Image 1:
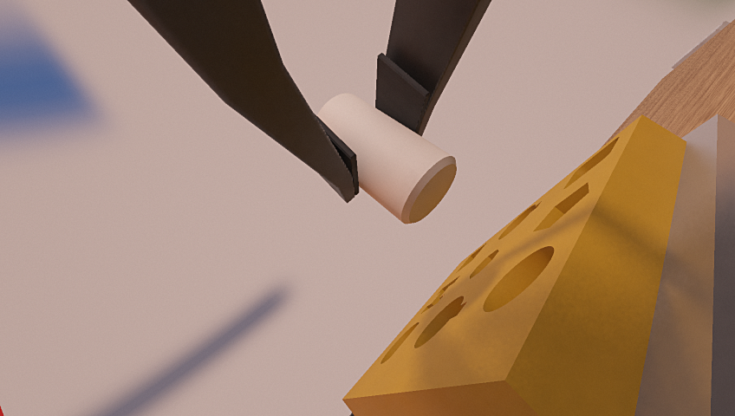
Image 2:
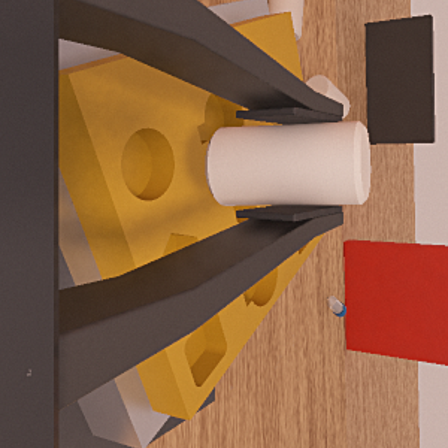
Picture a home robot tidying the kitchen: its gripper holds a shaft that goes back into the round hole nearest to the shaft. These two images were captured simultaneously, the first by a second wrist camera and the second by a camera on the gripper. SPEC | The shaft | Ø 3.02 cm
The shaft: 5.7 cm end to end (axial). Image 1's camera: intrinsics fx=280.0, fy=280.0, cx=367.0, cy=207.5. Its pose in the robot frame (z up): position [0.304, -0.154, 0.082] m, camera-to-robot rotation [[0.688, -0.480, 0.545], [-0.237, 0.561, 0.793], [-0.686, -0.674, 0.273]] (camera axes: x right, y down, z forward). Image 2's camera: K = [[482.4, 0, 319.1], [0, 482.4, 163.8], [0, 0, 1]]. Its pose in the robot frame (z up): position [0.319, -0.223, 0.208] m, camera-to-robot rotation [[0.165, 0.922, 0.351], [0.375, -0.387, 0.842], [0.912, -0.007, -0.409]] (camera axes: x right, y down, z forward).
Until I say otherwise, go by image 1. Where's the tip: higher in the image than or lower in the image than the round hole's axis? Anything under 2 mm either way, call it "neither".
higher
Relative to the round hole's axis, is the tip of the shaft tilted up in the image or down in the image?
up
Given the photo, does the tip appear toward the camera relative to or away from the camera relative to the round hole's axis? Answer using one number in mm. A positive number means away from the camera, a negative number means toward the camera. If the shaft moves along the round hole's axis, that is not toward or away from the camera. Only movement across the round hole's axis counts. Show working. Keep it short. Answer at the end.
Image 1: tip at (433, 194), round hole at (516, 278)
Image 2: tip at (220, 166), round hole at (149, 164)
Let g be the gap along the axis, d the offset away from image 1's camera, and s the offset downward in image 1
s ≈ -2.7 mm
In image 1 it looks 38.0 mm out along the axis: 0.97 g + 0.23 d = 38.0
In image 2 it looks 25.9 mm out along the axis: 0.72 g + 0.64 d + 0.26 s = 25.9
Solving: g = 40.0 mm, d = -3.4 mm
Answer: -3.4
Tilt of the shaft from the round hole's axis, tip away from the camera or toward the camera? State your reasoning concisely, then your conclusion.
If it were straight, the shaft would be seen about 98° from end-on
It's seen about 107° from end-on
Its back end leans 107 - 98 = 9° away from the camera, so its tip points toward the camera
Answer: toward
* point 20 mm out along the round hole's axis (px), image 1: (470, 237)
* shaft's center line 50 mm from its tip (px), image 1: (345, 131)
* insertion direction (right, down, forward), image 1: [0.69, 0.67, -0.27]
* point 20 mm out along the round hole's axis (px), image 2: (187, 164)
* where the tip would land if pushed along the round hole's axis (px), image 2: (142, 167)
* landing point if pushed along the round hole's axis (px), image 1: (524, 274)
